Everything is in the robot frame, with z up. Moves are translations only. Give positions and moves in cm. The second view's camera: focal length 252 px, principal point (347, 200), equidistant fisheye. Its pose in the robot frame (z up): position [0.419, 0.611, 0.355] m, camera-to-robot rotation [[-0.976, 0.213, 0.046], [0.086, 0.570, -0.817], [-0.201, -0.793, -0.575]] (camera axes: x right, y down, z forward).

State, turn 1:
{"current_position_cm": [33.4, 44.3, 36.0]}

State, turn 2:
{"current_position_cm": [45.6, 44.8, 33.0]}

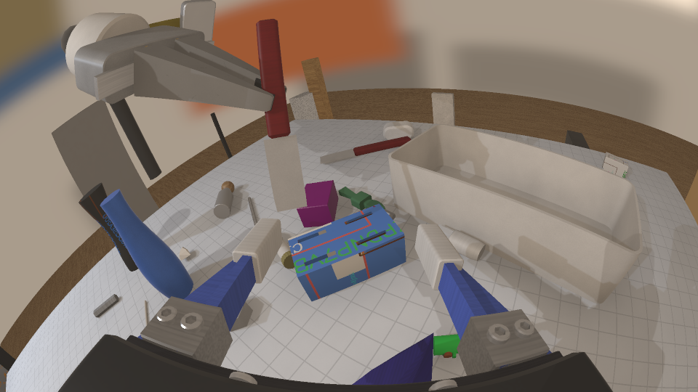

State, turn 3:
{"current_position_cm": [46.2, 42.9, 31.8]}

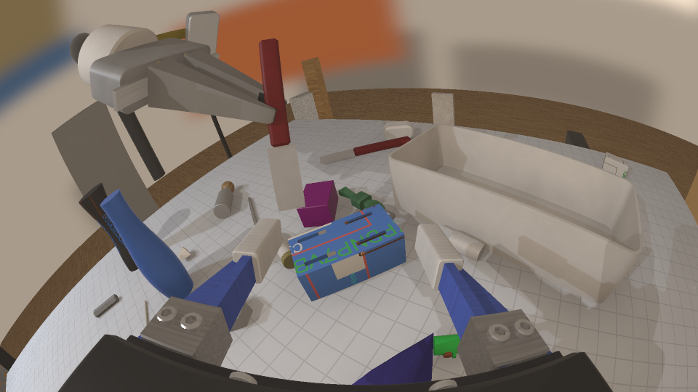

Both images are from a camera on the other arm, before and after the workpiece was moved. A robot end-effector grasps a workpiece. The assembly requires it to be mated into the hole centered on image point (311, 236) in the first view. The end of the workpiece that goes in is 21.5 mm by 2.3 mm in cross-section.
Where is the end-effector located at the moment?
[46.2, 42.9, 31.8]

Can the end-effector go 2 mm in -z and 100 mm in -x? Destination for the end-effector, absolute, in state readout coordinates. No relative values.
[36.2, 42.9, 31.6]

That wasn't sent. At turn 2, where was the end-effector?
[45.6, 44.8, 33.0]
